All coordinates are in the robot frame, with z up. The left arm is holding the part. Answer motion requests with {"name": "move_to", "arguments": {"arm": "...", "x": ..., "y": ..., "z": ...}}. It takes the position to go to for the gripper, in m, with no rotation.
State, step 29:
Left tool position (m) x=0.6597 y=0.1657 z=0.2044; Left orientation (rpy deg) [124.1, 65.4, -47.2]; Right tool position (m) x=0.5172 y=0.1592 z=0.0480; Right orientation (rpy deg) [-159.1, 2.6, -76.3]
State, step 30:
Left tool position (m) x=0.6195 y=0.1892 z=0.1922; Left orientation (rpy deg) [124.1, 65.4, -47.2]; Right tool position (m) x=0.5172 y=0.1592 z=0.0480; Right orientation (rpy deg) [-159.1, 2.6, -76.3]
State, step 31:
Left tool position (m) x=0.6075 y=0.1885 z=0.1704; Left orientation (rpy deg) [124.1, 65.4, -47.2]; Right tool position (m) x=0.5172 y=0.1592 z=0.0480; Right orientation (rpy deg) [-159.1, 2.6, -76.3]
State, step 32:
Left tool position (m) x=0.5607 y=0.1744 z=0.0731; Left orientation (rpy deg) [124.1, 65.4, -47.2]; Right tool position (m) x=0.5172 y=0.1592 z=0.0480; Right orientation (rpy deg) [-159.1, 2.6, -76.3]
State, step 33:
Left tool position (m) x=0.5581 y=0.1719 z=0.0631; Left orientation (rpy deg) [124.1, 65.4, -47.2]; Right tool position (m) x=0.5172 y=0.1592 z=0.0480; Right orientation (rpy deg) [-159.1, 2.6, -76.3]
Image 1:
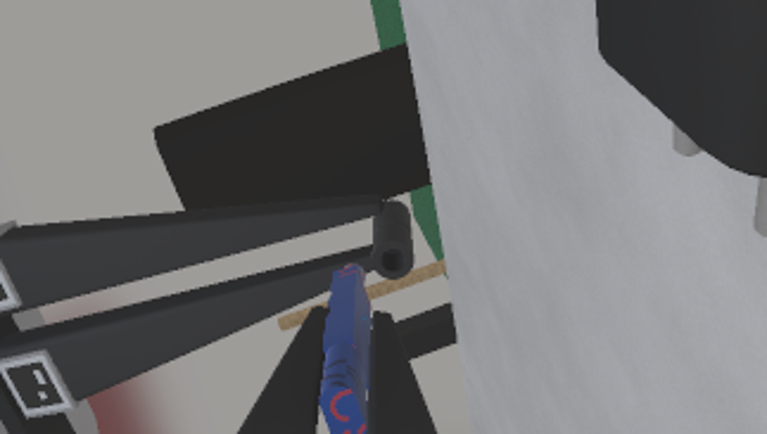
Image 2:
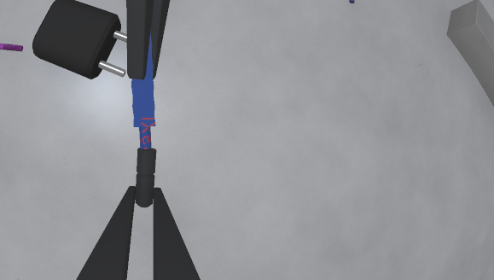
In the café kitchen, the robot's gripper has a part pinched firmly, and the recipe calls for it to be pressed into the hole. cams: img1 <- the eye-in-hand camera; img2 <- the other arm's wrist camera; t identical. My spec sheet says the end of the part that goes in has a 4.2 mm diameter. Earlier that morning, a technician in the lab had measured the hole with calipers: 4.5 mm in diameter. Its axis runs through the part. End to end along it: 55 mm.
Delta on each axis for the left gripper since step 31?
x=-0.0494 y=-0.0166 z=-0.1073
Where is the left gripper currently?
x=0.5581 y=0.1719 z=0.0631
